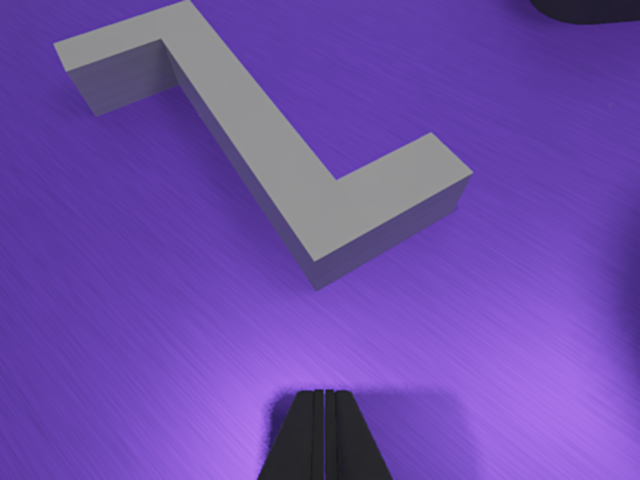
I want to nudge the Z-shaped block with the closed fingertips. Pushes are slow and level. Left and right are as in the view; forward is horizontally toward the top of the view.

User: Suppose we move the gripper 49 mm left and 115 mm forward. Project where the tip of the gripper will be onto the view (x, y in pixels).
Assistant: (198, 88)

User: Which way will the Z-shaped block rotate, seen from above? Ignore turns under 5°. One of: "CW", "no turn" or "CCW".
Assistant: no turn

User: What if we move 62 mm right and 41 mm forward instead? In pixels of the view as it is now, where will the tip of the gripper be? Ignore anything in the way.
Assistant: (528, 251)

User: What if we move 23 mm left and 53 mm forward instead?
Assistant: (250, 218)
